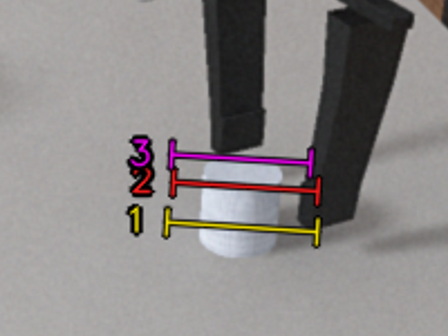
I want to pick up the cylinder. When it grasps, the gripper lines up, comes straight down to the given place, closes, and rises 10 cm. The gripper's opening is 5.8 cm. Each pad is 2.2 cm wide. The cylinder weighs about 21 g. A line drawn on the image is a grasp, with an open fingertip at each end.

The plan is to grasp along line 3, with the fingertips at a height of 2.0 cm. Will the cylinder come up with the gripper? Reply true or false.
false
